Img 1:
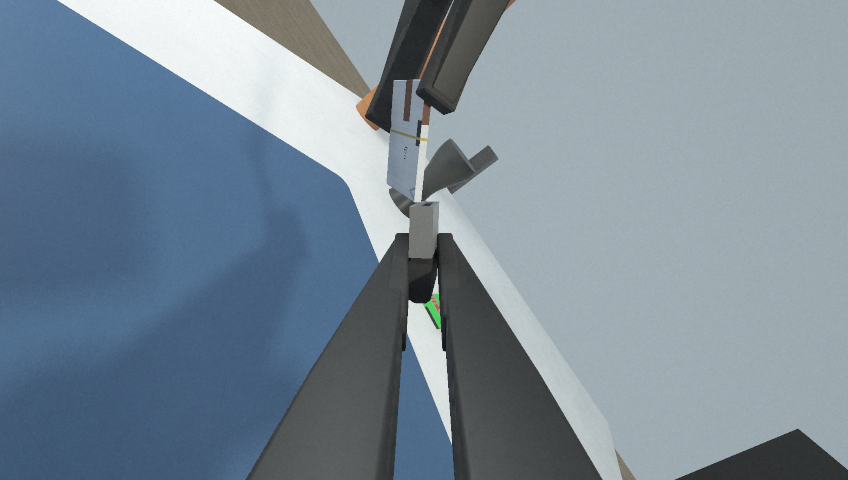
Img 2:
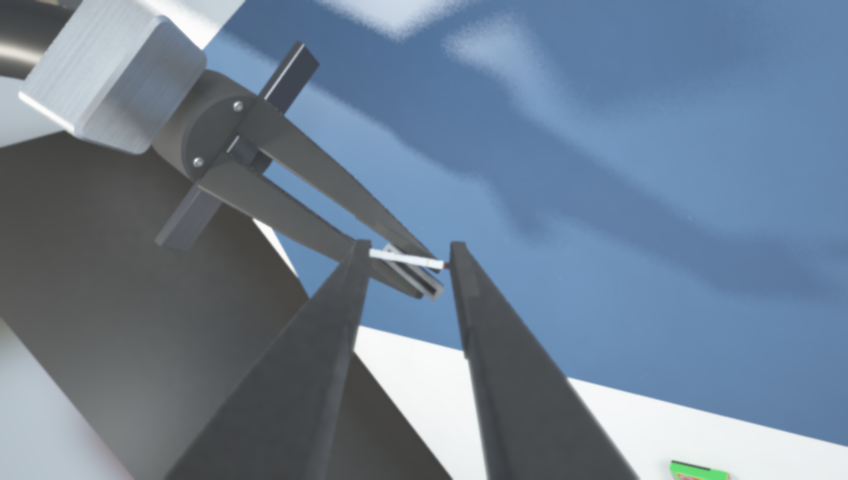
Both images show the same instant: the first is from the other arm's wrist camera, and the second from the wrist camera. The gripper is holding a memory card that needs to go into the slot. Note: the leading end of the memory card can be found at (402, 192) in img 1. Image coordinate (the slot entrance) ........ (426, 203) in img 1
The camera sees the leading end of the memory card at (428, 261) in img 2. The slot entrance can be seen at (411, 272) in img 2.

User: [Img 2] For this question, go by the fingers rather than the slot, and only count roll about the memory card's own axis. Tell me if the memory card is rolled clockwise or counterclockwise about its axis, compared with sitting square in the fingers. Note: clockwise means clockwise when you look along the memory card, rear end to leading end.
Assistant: Clockwise
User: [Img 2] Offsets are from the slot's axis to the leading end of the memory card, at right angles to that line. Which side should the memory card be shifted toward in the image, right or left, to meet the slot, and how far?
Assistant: Left, 6.7 mm
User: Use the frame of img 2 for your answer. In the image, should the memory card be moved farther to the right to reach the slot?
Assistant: No
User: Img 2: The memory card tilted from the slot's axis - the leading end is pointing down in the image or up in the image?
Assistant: Down
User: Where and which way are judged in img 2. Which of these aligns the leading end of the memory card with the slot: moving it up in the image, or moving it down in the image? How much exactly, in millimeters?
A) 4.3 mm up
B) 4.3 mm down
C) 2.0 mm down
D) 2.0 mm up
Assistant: B
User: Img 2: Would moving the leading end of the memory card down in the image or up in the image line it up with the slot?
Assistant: Down
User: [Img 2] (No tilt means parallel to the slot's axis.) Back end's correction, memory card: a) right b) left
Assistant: a
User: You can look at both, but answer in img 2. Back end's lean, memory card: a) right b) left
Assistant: b
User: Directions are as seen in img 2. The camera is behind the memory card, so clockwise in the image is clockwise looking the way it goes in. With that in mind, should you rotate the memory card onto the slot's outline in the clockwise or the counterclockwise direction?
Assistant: Rotate it in the clockwise direction.
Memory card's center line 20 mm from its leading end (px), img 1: (408, 124)
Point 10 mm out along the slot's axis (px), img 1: (427, 169)
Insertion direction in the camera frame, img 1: [-0.03, 0.99, 0.15]
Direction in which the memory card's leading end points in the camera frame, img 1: [-0.10, 0.94, 0.33]
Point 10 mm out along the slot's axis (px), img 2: (408, 273)
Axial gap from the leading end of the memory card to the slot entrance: 3.0 mm
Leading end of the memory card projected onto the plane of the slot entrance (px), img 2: (428, 261)
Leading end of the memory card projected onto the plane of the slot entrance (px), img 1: (402, 202)
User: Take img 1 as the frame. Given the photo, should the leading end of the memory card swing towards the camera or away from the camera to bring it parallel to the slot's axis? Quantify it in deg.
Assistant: 10.6 deg towards
